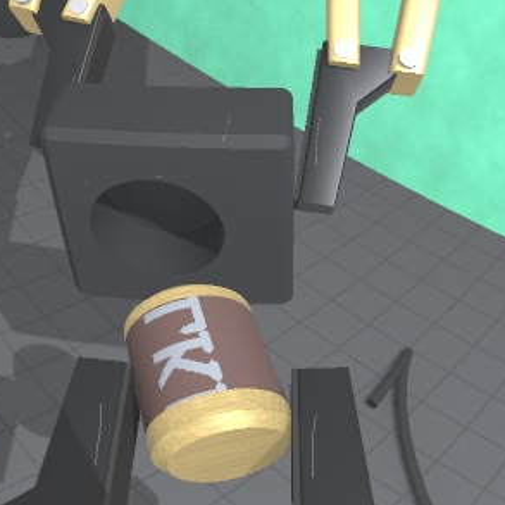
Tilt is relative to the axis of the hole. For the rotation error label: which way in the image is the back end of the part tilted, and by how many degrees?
Right, 18°

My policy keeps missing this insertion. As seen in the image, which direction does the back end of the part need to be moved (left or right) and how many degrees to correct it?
Left, 18 degrees

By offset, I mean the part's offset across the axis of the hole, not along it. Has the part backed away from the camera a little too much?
No

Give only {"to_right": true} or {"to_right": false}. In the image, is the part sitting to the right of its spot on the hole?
{"to_right": true}
